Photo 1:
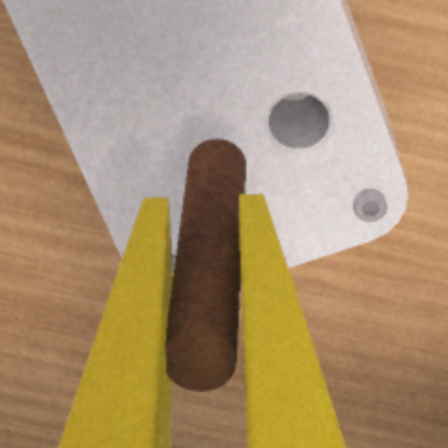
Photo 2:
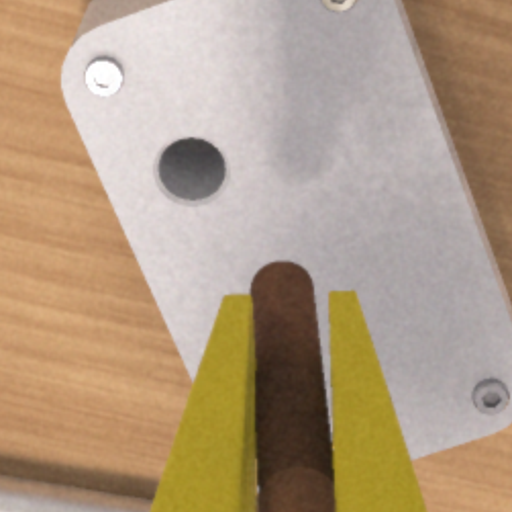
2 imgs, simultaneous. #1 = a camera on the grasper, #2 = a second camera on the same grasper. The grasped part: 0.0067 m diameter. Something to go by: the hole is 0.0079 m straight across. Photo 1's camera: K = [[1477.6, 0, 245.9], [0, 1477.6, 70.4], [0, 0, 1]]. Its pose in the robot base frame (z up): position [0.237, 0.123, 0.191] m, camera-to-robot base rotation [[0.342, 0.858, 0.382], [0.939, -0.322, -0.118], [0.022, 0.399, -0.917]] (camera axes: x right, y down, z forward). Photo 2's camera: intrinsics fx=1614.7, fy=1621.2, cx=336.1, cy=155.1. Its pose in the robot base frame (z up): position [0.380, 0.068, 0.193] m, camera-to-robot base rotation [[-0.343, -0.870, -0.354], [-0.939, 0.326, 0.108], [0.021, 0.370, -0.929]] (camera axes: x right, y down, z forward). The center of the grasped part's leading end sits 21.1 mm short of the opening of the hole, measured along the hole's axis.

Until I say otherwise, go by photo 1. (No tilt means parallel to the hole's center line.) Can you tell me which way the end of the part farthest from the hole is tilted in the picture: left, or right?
Left

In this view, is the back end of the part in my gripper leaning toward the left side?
Yes

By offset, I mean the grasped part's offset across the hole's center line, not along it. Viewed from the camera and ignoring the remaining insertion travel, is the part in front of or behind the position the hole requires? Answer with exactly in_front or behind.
in_front

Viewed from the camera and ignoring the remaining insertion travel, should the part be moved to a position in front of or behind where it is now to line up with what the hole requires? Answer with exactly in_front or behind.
behind

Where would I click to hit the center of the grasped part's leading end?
(217, 165)

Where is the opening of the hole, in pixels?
(299, 123)

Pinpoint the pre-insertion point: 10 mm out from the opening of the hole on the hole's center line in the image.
(303, 158)

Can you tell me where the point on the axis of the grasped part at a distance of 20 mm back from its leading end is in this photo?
(209, 253)

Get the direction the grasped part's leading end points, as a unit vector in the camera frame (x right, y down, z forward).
[0.02, -0.39, 0.92]

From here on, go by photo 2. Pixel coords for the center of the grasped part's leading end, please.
(282, 289)

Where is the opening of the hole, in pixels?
(191, 171)

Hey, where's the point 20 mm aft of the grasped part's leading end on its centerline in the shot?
(289, 385)

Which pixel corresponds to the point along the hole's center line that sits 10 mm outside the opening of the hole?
(186, 205)

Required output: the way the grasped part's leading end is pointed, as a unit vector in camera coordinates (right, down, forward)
[-0.07, -0.37, 0.92]

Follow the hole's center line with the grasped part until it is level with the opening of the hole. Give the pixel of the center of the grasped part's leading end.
(283, 209)

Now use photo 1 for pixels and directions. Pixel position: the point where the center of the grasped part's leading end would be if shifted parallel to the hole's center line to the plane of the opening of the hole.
(216, 89)
